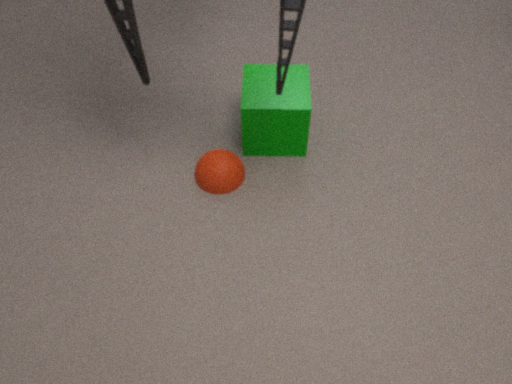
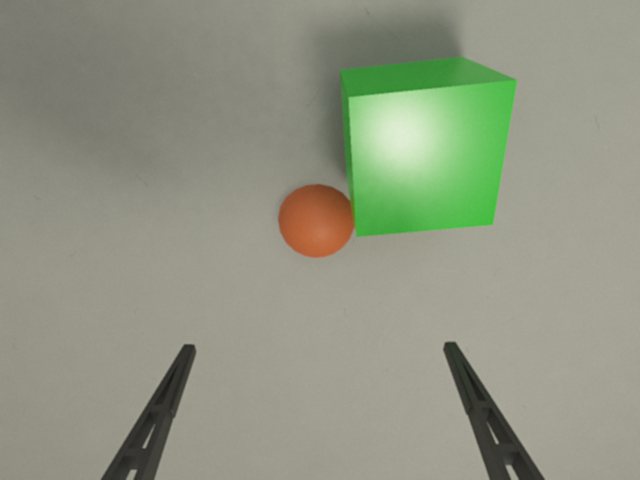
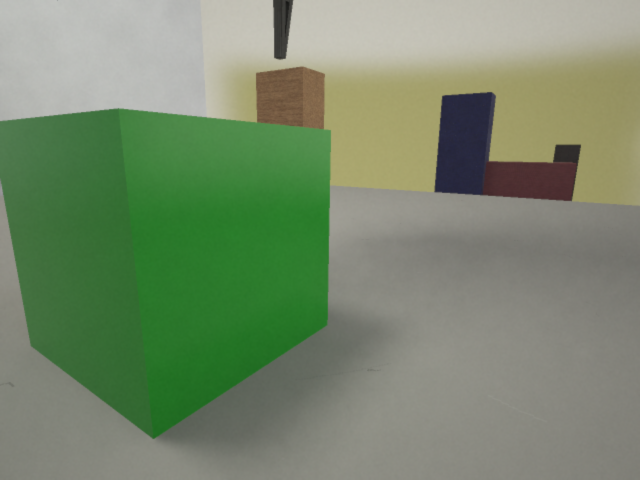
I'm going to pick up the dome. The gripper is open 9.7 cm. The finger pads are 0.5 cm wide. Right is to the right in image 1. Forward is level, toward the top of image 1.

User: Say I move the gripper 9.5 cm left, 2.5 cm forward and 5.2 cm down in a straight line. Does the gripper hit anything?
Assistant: No
